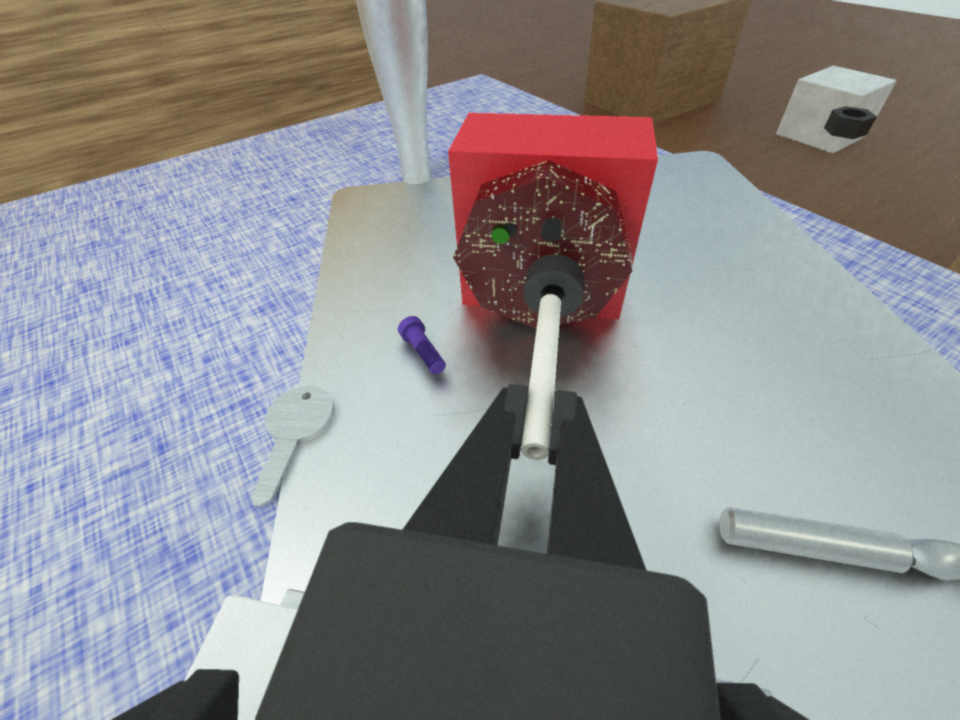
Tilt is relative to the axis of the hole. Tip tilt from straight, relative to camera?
5.0° away from the camera.
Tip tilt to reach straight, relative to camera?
5.0° toward the camera.
